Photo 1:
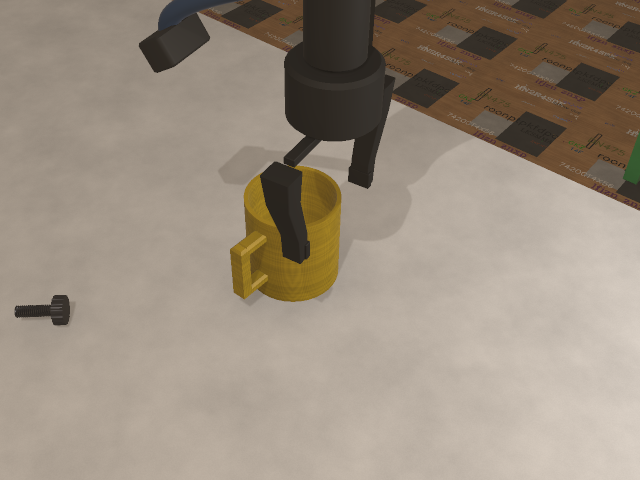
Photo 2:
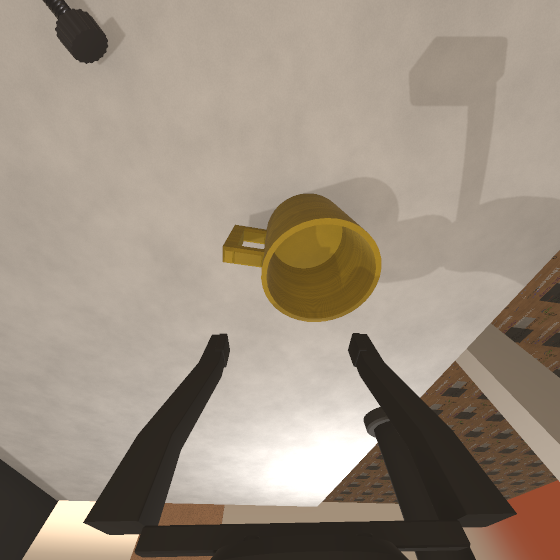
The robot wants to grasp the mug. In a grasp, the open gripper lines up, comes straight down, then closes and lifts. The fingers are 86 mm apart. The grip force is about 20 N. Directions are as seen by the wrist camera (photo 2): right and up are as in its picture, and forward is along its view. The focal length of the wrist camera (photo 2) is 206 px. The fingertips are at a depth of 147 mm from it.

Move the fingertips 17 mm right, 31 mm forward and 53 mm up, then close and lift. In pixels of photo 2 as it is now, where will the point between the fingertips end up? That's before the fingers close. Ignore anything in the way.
(307, 269)

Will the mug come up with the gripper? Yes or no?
Yes

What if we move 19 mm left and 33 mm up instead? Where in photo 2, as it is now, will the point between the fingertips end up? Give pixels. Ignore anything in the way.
(263, 295)

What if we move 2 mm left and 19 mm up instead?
(286, 315)

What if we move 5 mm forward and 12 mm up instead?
(289, 323)

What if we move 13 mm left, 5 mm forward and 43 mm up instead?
(271, 281)

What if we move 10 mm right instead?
(304, 341)

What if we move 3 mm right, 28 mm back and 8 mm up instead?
(297, 342)
